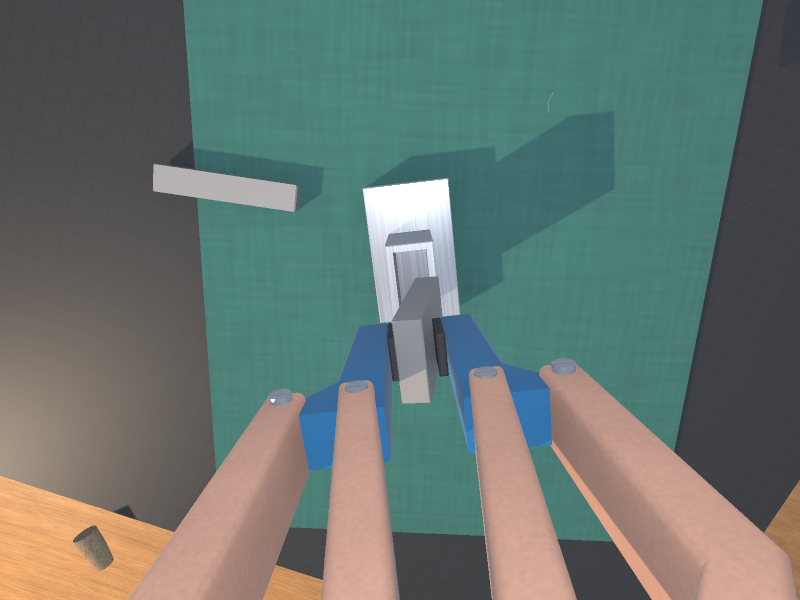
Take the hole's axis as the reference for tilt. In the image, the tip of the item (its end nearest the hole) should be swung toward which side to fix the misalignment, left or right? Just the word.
left

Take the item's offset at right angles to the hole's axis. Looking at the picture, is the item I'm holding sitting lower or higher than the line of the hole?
higher

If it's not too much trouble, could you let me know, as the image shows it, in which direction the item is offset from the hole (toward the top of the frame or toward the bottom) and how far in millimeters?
Toward the top of the frame, 1.8 mm

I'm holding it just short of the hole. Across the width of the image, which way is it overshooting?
To the right.

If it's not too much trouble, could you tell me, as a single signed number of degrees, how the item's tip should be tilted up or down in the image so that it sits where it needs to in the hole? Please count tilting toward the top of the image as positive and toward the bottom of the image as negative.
-3°

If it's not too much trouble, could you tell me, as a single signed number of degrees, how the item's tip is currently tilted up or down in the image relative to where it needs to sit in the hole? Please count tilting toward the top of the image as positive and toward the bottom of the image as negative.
+3°

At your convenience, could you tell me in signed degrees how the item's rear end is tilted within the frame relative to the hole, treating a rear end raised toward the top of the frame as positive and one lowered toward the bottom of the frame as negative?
-3°
